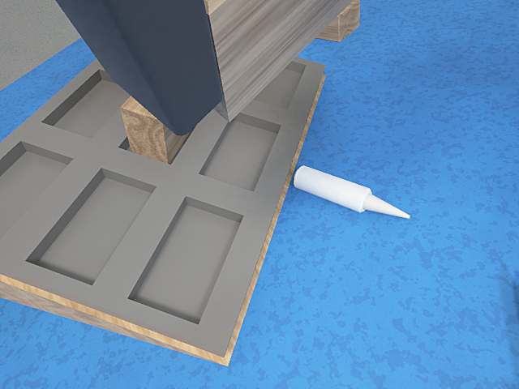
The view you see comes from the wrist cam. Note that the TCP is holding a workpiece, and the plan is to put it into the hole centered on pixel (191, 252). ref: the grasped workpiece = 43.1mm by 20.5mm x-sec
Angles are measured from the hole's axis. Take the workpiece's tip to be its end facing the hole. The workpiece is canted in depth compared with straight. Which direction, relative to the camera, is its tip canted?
Away from the camera
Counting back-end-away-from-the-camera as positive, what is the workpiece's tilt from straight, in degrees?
-20 degrees
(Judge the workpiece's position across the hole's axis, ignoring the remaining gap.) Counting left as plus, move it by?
18.6 mm
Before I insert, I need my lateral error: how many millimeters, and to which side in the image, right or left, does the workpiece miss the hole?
18.6 mm, right
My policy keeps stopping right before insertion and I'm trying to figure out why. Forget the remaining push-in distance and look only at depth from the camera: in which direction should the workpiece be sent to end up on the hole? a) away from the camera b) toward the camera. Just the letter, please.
b
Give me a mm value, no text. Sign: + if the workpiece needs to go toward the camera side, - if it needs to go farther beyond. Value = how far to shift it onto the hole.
12.3
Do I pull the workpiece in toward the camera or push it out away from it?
Pull it in toward the camera, 12.3 mm.
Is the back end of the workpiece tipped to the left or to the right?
left
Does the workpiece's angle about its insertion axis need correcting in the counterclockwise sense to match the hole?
Yes.
